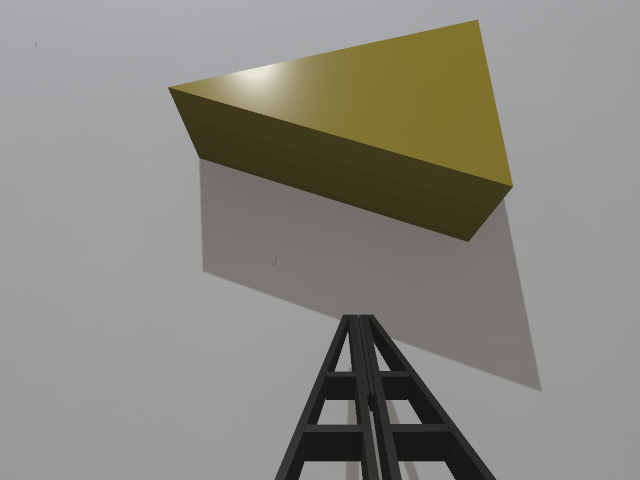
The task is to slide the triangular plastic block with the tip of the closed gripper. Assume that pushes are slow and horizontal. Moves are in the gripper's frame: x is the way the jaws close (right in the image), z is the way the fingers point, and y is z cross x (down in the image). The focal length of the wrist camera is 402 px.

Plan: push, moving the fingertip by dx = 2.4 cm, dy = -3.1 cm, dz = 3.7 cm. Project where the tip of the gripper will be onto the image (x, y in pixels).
(428, 166)

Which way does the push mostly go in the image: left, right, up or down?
up

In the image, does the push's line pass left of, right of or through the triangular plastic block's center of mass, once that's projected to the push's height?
Right of it

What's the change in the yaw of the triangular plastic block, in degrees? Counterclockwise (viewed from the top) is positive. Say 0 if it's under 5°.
23

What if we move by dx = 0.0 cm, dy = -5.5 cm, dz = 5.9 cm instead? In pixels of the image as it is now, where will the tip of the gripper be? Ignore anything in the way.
(348, 80)
